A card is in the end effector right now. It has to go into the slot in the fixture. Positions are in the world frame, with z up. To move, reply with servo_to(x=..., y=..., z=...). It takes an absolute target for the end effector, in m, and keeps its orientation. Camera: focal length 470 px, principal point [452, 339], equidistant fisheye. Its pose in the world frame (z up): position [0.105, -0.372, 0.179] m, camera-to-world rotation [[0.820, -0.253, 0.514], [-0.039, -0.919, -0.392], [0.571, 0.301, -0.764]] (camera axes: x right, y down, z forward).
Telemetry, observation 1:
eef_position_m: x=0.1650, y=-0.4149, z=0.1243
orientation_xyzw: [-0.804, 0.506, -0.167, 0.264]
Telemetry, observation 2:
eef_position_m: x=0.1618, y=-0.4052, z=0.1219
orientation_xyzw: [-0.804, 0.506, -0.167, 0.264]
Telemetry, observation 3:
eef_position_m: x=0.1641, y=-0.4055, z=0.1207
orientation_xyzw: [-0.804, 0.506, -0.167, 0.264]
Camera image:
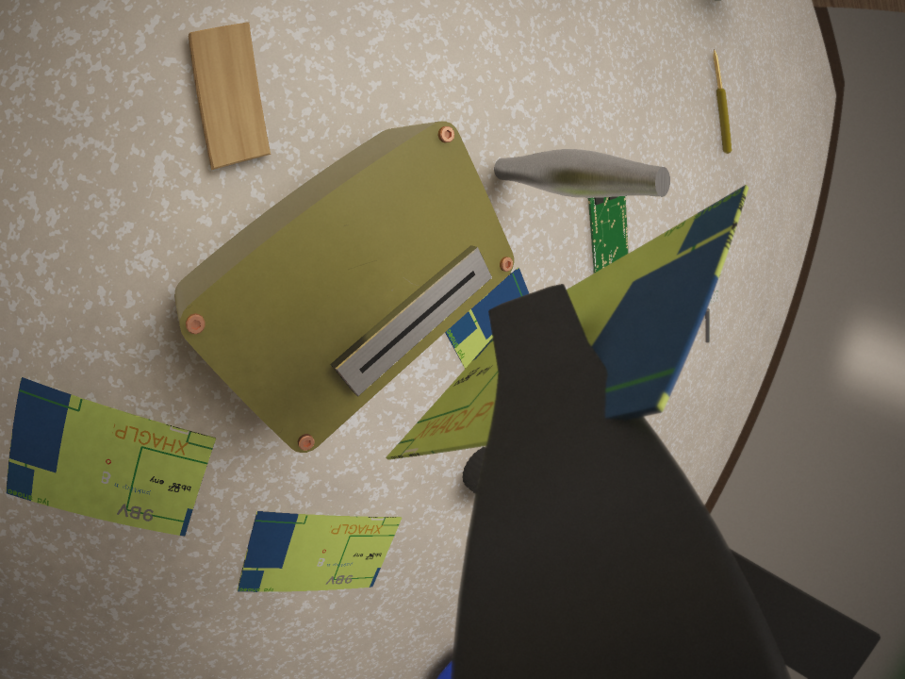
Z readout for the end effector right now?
0.1207 m
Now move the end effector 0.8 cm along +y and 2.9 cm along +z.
servo_to(x=0.1641, y=-0.3975, z=0.1497)
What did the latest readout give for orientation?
[-0.804, 0.506, -0.167, 0.264]
